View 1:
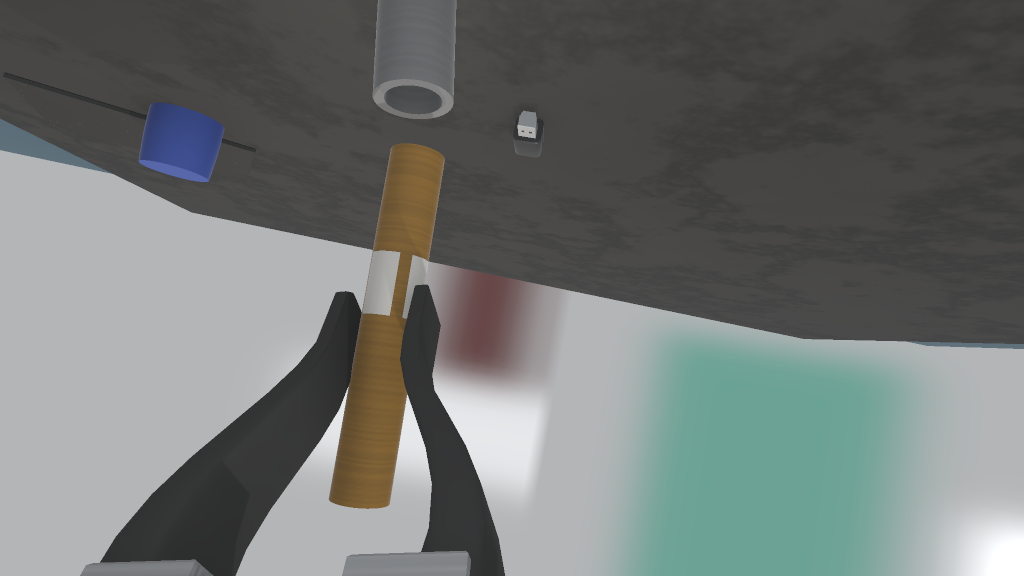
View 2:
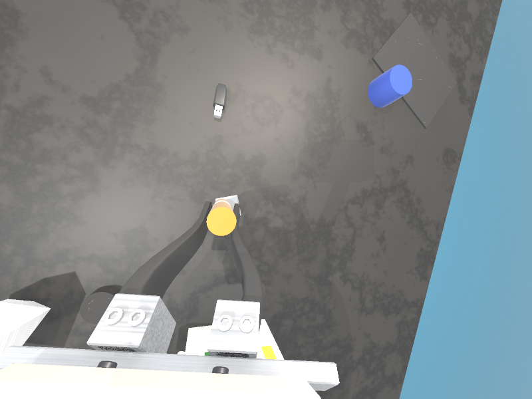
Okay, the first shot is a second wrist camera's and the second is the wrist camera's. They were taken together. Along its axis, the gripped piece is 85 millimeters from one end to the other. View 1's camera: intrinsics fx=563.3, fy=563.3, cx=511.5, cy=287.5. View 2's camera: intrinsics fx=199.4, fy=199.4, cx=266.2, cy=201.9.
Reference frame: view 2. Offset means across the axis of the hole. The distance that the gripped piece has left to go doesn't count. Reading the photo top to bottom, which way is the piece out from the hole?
Toward the top

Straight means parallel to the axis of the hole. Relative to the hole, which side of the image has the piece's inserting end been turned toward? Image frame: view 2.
Left
